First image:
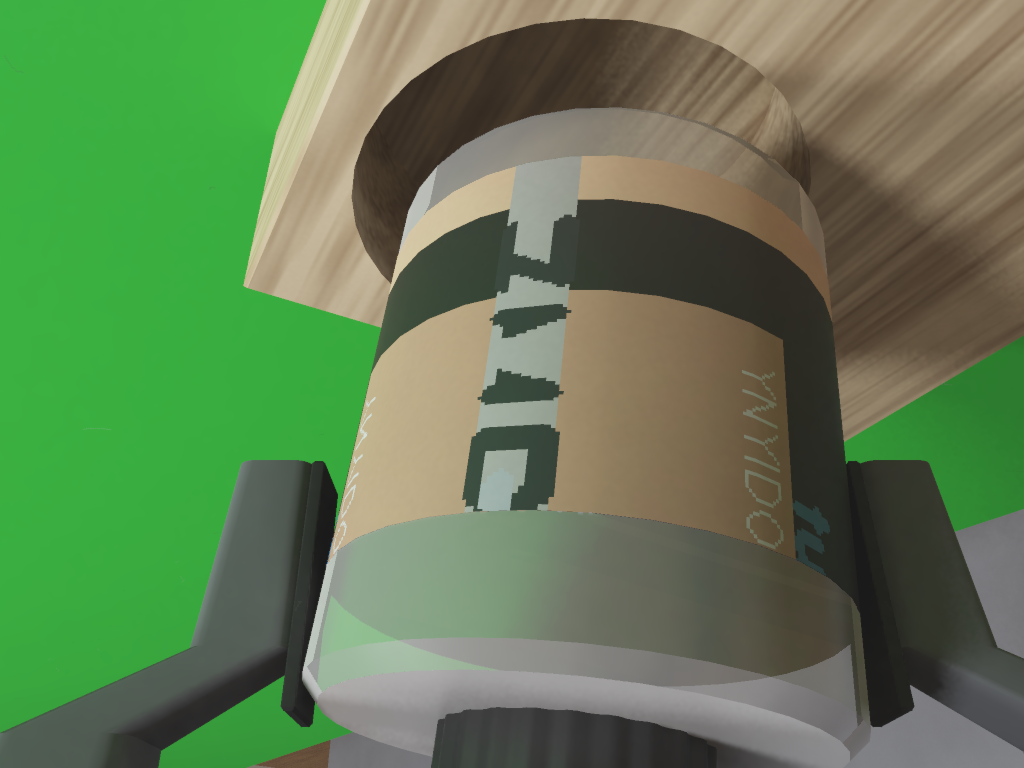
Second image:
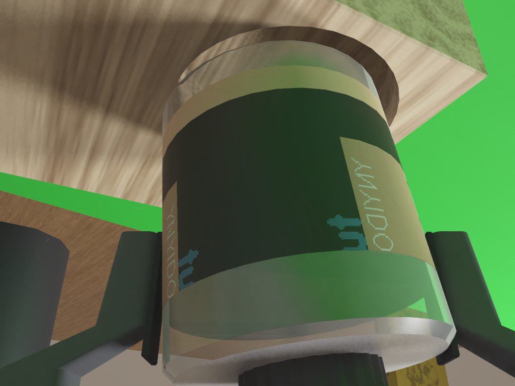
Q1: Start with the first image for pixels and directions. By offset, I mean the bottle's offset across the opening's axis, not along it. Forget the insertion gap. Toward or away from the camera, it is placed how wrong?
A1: Too far away from the camera
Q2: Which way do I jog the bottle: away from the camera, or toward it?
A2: toward
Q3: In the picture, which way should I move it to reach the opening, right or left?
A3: left
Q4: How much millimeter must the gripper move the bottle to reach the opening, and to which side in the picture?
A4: 3.8 mm to the left
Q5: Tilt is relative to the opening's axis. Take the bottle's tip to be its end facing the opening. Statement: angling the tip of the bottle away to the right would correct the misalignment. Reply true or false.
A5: false
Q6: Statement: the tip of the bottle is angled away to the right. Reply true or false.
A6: true
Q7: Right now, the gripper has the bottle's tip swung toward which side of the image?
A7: Right
